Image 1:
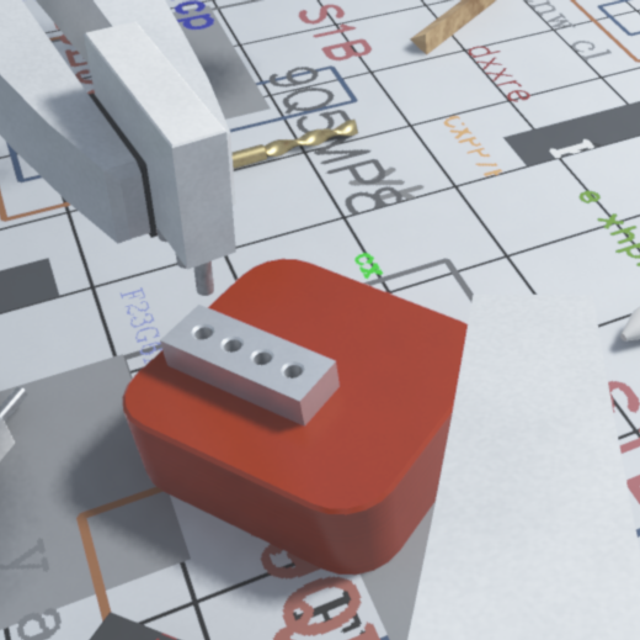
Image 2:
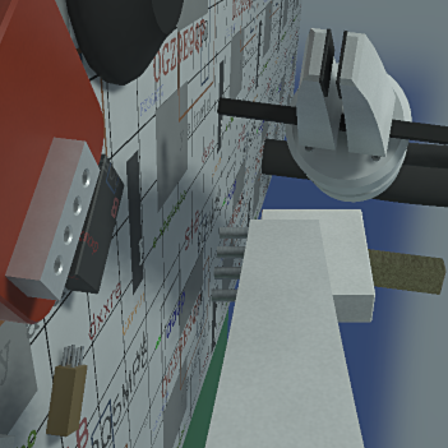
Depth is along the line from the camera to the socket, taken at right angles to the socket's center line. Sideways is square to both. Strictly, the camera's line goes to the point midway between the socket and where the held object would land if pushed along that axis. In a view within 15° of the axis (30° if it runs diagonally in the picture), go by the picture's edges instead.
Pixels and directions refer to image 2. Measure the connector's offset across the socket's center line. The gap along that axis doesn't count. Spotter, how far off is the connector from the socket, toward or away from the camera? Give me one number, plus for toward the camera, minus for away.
-7.7 mm

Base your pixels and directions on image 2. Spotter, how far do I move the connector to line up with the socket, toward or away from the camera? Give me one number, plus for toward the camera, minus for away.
+7.7 mm

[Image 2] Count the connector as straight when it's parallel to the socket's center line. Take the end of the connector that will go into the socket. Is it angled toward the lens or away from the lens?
Toward the lens

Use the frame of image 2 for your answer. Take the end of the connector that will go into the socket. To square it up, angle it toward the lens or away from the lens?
Away from the lens

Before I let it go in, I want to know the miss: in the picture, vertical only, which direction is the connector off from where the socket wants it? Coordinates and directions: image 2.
Down

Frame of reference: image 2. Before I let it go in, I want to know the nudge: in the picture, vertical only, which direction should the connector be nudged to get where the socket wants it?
Up

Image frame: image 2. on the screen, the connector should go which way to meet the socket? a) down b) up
b

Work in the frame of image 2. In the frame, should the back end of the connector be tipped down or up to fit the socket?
down
